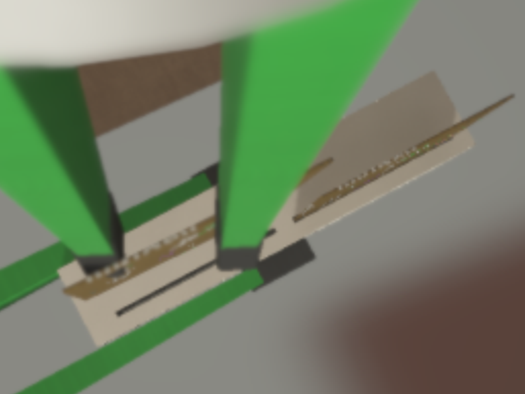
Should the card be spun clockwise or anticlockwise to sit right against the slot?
anticlockwise
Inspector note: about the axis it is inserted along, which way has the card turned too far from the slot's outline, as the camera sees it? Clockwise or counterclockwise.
clockwise
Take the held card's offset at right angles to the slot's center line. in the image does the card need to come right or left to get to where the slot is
right
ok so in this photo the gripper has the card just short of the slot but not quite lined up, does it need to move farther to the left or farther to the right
farther to the right
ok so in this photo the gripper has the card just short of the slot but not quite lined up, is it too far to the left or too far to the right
too far to the left
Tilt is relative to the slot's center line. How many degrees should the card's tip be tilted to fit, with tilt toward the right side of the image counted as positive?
3°
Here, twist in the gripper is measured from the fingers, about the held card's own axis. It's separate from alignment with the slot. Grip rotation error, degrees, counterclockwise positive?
+23°
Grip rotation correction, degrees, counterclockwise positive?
-23°
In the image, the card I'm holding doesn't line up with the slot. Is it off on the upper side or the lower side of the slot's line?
upper
